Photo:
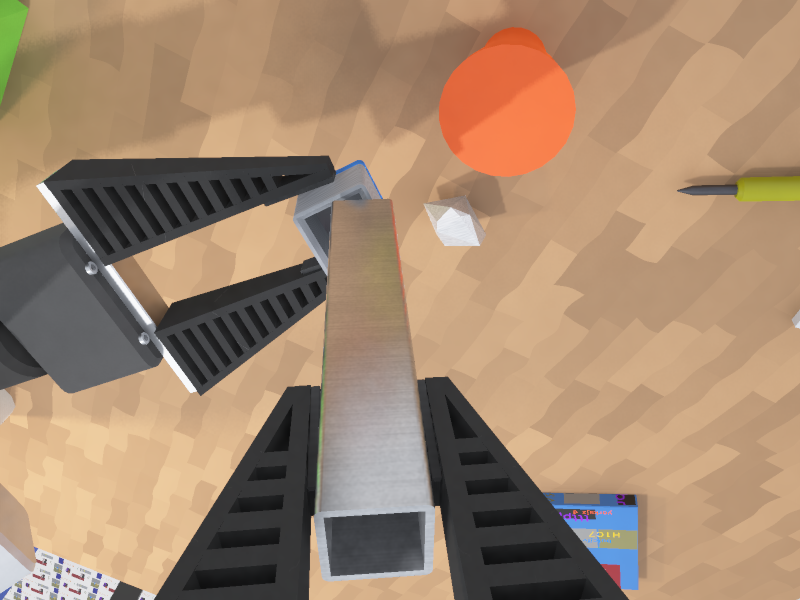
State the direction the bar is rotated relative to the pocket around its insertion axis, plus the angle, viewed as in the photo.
clockwise, 25°

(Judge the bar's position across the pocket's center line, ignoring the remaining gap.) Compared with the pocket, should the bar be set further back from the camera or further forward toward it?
Further back

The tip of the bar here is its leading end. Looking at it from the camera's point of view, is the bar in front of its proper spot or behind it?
front

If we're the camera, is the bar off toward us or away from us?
toward us

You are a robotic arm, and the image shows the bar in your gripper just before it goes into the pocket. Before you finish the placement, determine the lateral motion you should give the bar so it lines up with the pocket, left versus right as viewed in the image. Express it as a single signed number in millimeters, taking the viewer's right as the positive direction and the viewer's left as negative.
-5.9 mm

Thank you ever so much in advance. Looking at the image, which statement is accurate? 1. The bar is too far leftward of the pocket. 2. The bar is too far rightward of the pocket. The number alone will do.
2

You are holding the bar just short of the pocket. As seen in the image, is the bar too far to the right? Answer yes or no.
Yes

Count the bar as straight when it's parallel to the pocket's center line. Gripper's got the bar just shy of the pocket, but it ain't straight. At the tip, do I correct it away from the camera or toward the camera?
Away

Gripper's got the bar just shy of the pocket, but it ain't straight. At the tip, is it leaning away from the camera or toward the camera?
Toward
